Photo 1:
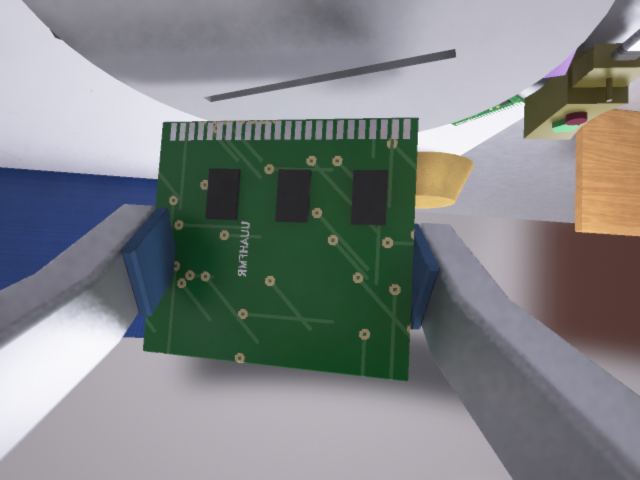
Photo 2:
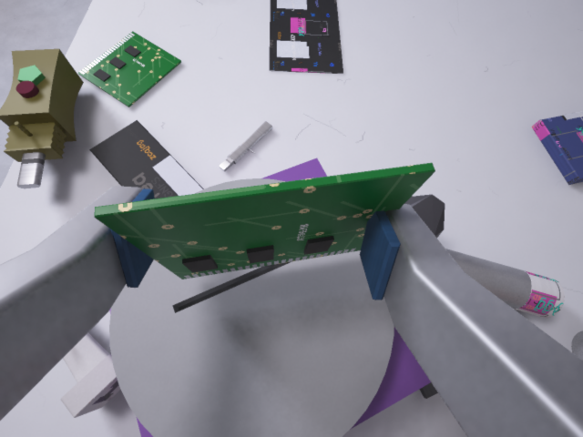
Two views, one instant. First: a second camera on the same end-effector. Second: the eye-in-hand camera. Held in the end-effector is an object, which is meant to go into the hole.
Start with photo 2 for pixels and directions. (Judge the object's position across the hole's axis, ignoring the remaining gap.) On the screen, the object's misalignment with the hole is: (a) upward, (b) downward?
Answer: (a) upward
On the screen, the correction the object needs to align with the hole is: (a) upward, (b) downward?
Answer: (b) downward
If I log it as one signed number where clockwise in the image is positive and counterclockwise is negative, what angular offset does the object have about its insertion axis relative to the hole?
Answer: 15°
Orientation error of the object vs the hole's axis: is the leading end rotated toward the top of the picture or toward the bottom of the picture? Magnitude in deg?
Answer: 0°
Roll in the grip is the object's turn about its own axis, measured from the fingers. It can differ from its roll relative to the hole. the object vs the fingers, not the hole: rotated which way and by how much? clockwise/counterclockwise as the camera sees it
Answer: counterclockwise, 13°
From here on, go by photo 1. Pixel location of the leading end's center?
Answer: (283, 120)
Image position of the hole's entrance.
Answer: (310, 80)
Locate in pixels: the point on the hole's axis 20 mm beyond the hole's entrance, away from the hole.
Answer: (304, 184)
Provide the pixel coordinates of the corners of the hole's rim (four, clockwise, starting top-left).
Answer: (202, 97), (455, 48), (456, 57), (210, 102)
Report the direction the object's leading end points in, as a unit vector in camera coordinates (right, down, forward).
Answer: [0.06, -1.00, 0.06]
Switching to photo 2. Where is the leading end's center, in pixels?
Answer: (273, 262)
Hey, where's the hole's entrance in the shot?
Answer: (256, 273)
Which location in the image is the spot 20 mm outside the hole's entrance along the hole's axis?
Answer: (253, 256)
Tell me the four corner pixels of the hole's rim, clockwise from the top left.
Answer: (172, 305), (329, 237), (333, 243), (174, 313)
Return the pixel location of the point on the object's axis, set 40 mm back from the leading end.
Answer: (274, 204)
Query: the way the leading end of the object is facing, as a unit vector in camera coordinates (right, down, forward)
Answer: [-0.06, 0.37, 0.93]
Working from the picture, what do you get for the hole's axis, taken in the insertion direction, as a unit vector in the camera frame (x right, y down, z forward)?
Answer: [-0.06, 0.37, 0.93]
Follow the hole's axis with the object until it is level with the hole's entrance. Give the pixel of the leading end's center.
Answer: (273, 267)
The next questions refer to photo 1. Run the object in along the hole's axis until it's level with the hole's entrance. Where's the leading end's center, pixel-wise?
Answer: (285, 83)
